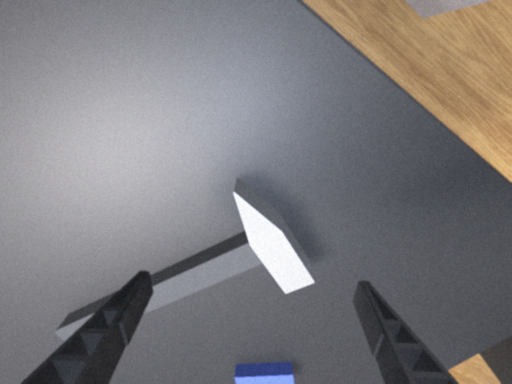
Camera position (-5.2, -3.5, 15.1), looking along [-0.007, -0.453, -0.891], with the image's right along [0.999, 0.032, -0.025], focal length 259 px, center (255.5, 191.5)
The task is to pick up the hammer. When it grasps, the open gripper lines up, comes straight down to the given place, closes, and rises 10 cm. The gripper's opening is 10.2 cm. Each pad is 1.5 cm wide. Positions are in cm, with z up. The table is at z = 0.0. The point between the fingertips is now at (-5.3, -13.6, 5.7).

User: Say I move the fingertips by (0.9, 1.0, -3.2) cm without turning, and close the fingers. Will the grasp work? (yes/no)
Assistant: no

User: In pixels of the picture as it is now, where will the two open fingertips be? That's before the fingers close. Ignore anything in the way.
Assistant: (184, 228) and (356, 236)
